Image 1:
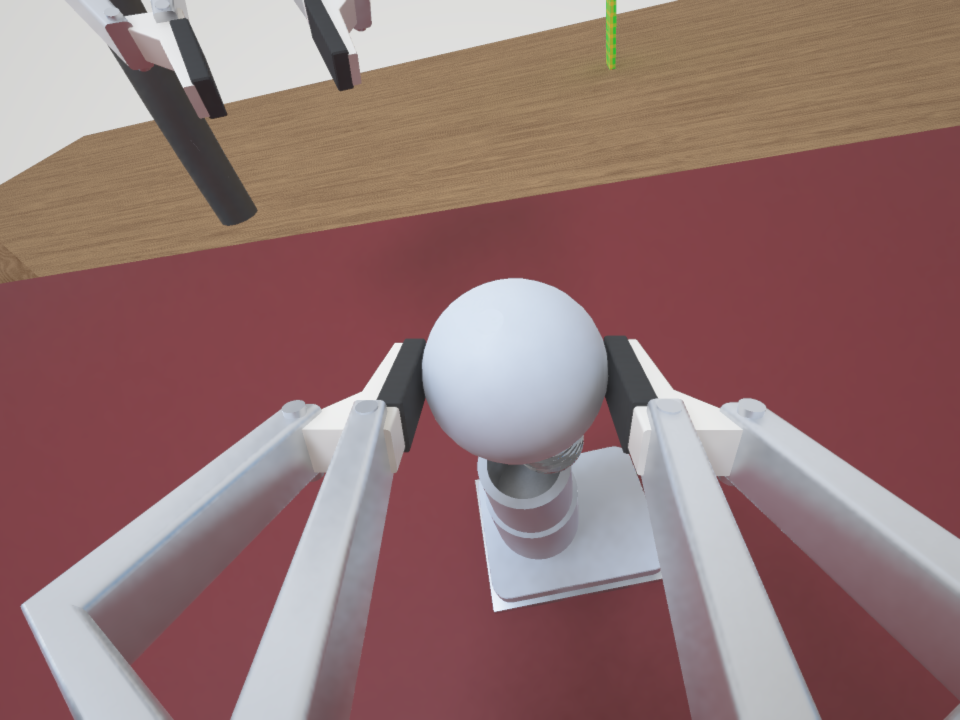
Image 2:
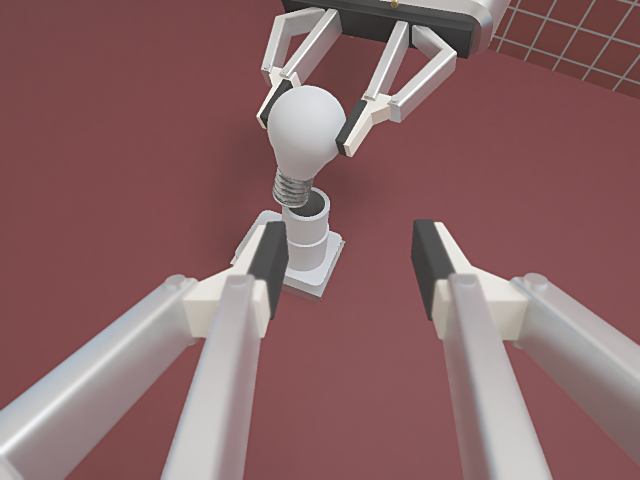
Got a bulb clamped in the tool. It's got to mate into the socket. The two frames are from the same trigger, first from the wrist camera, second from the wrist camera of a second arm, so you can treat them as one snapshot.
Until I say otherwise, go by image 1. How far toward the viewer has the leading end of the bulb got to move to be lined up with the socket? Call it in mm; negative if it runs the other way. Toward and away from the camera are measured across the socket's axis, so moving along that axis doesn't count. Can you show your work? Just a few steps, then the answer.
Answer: Image 1: leading end at (548, 440), socket at (523, 462)
Image 2: leading end at (289, 196), socket at (306, 202)
Let g be the gap along the axis, d the offset away from image 1's camera, and s the offset to the right in image 1
s ≈ 10.6 mm
In image 1 it looks 5.6 mm out along the axis: 0.43 g + 0.9 d - 0.07 s = 5.6
In image 2 it looks 3.6 mm out along the axis: 0.7 g - 0.66 d + 0.27 s = 3.6
Solving: g = 5.3 mm, d = 4.5 mm
=> 4.5
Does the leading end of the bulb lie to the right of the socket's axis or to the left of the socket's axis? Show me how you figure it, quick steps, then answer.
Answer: Leading end at (548, 440), socket at (523, 462)
Gap along the axis ≈ 5.3 mm
Pushed straight in, it lands at (549, 446)
Its miss has a component of 28.8 px to the right
Scale that way ≈ 2.71 px/mm
Offset = 28.8 / 2.71 = 10.6 mm
=> Right
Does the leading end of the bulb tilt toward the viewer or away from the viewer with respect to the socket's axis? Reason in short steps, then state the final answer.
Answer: If it were straight, the bulb would be seen about 27° from end-on
It's seen about 21° from end-on
Its back end leans 27 - 21 = 6° toward the viewer, so its leading end points away from the viewer
=> Away
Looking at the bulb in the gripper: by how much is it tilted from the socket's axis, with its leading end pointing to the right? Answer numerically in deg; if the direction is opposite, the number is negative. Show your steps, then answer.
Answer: Leading end at (548, 440)
50 mm back along its center line: (518, 380)
If it were straight, that would be at (537, 356)
The difference has a component of 23.6 px to the left
At about 3.68 px/mm, that's 23.6 / 3.68 = 6.4 mm
Its back end leans asin(6.4 / 50) = 7° that way, so its leading end points to the right
=> 7
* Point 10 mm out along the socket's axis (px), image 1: (520, 450)
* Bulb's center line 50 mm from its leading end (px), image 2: (305, 135)
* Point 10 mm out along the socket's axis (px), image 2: (306, 192)
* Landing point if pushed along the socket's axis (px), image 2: (289, 201)
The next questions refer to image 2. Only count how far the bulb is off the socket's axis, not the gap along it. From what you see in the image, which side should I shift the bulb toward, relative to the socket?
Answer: The right
